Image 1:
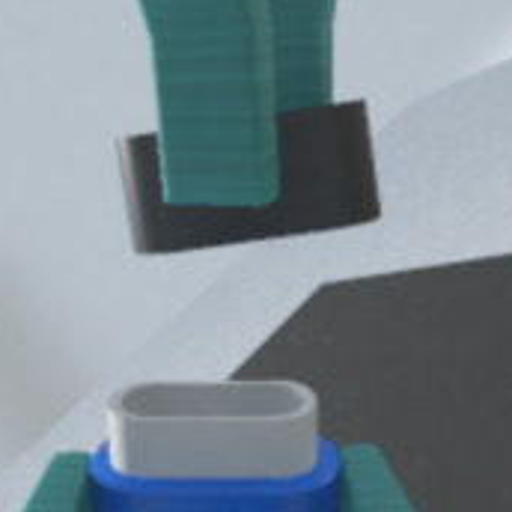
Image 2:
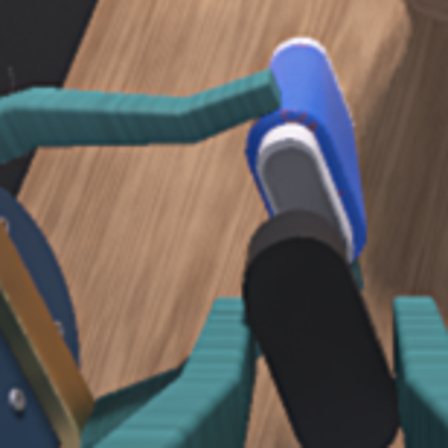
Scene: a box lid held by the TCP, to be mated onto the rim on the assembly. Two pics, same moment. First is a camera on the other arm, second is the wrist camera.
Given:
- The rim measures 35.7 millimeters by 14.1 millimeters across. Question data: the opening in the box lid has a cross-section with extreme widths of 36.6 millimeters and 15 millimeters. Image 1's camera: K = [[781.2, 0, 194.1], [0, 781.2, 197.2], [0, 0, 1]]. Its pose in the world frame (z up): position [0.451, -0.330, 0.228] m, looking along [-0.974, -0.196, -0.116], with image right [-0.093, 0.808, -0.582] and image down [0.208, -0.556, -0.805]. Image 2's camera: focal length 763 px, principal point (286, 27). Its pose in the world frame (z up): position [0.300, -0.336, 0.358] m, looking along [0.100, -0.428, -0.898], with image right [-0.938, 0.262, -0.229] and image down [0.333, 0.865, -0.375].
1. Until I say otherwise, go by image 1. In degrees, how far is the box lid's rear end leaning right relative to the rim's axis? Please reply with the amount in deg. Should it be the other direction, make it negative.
-7
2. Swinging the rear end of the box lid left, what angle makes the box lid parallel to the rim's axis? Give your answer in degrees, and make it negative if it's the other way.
-7
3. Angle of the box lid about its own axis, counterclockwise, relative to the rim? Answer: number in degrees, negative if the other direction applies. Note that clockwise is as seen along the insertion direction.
0
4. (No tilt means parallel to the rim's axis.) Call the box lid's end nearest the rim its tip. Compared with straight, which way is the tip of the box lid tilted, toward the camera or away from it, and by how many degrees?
Toward the camera, 7°
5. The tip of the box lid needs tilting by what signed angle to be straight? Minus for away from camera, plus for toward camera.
-7°
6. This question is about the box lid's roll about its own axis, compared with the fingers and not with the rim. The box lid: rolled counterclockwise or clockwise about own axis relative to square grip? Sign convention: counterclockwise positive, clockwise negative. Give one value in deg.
20
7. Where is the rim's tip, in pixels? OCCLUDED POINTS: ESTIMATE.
(211, 399)
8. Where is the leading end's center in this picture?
(256, 232)
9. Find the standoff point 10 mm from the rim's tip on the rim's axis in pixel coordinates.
(209, 344)
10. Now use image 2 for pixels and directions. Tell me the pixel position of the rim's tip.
(305, 210)
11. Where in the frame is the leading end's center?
(316, 310)
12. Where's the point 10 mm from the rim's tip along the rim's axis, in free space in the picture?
(304, 229)
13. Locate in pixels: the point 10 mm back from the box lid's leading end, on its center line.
(319, 331)
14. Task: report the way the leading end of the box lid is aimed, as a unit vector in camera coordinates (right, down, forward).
[-0.01, -0.01, 1.00]
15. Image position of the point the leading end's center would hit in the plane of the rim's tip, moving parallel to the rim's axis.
(317, 243)
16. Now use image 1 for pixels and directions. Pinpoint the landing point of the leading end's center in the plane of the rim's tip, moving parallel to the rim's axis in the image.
(260, 399)
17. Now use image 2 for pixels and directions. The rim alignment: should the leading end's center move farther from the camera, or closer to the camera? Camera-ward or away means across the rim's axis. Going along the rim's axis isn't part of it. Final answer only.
Closer
